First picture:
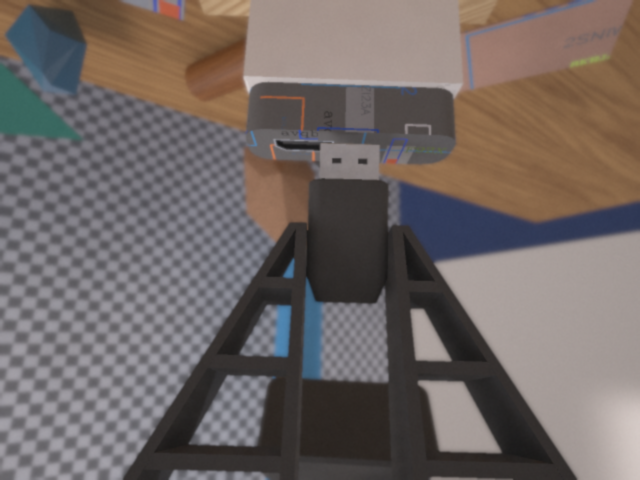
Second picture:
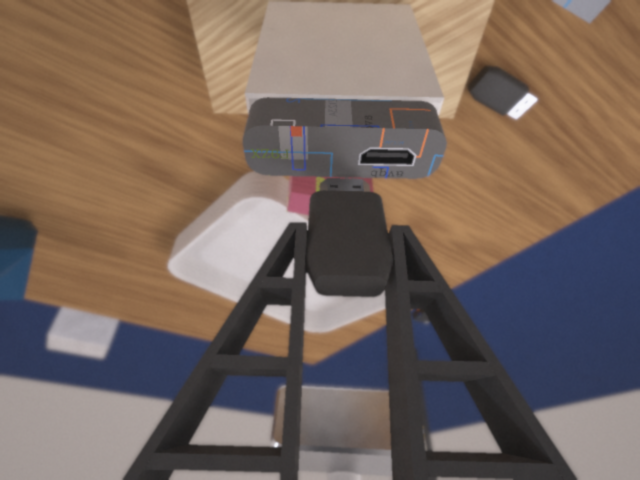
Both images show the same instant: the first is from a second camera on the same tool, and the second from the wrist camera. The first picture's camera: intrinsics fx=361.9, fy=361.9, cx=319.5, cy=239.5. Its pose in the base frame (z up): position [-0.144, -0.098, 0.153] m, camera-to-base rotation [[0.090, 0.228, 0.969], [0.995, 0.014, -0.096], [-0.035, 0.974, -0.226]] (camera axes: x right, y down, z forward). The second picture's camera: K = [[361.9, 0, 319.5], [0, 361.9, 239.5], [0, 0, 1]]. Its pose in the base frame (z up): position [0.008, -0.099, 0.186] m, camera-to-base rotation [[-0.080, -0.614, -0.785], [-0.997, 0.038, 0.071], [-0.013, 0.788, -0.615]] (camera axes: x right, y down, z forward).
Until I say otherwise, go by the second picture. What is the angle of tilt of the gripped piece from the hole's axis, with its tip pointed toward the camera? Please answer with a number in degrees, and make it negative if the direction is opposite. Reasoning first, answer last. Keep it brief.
Tip at (344, 184)
30 mm back along its center line: (348, 260)
If it were straight, that would be at (348, 274)
The difference has a component of 11.9 px toward the camera
At about 2.46 px/mm, that's 11.9 / 2.46 = 4.8 mm
Its rear end leans asin(4.8 / 30) = 9° that way, so its tip points away from the camera
So: -9
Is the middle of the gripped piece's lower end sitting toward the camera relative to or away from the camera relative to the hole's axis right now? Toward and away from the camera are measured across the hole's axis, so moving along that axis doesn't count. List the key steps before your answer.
The second picture: tip at (344, 184), hole at (387, 156)
The first picture: tip at (349, 146), hole at (304, 145)
Let g be the gap along the axis, d the offset away from the second picture's camera, and s the offset to the right in the second picture
s ≈ -12.6 mm
In the second picture it looks 5.3 mm out along the axis: 0.64 g + 0.76 d + 0.07 s = 5.3
In the first picture it looks -0.5 mm out along the axis: 0.89 g - 0.45 d + 0.11 s = -0.5
Solving: g = 3.6 mm, d = 5.1 mm
So: Away
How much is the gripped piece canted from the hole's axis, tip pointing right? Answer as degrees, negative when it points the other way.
-1
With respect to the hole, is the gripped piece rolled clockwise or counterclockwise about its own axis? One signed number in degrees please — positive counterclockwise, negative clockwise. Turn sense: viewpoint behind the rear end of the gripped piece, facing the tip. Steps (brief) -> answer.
Across its tip, its midline runs from (319, 183) to (369, 185)
Matched to the hole, that would run from (319, 183) to (369, 185)
So it's rolled about 0°
So: 0
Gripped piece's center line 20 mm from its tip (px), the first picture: (347, 228)
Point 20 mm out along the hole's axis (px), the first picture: (300, 218)
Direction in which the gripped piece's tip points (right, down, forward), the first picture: [0.03, -1.00, 0.06]
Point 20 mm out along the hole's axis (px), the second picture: (395, 210)
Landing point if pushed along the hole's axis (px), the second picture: (344, 176)
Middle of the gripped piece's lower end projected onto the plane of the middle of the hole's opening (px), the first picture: (349, 133)
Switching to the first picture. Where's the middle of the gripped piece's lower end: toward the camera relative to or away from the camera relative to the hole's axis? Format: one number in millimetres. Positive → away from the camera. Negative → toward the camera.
-7.3
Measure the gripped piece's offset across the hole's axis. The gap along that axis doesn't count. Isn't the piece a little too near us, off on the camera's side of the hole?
Yes
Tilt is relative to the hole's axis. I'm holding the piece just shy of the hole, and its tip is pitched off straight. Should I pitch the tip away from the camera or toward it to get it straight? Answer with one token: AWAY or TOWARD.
AWAY
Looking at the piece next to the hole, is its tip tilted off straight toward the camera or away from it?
Its tip is tilted off toward the camera.
